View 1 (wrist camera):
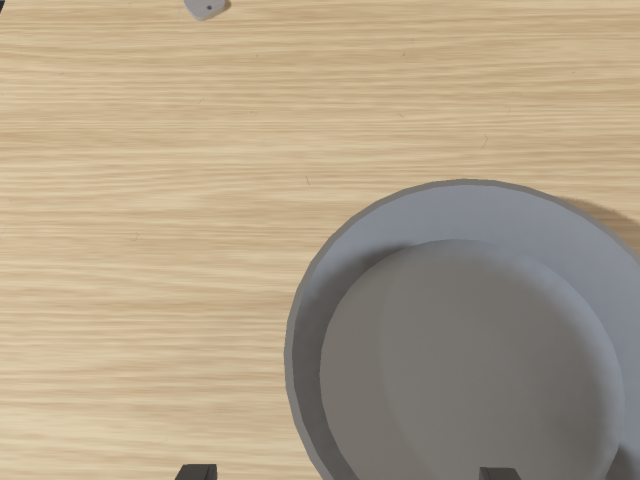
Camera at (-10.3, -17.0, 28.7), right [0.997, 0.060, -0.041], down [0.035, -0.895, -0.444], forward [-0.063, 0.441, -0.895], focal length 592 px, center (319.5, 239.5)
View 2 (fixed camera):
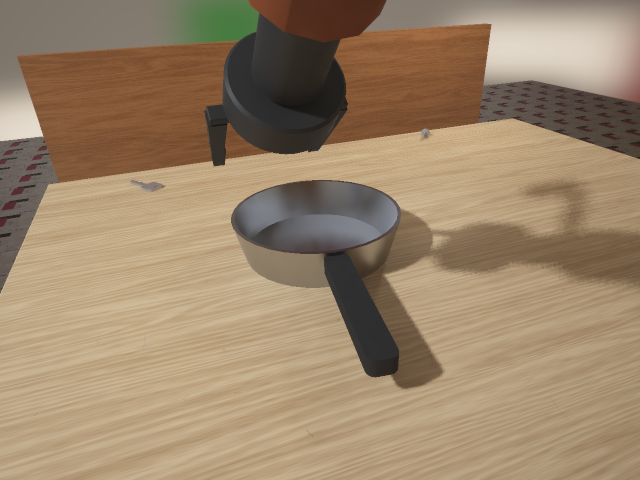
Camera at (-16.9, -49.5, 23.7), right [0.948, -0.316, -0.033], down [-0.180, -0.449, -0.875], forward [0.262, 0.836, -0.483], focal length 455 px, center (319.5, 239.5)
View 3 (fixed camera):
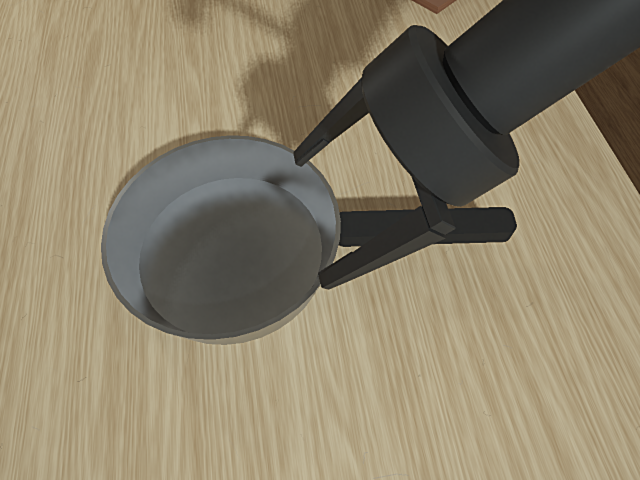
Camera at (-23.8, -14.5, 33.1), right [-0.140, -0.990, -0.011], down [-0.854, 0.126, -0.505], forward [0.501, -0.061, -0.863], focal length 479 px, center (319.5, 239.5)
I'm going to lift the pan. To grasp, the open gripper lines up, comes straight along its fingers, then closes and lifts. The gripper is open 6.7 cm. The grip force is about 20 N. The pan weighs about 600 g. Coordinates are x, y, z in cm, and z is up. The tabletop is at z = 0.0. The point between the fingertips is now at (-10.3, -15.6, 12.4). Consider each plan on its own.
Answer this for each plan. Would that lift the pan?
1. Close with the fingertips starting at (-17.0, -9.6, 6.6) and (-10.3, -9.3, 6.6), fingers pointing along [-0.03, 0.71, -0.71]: No
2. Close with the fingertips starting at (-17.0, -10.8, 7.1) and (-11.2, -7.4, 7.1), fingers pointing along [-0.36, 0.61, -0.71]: No
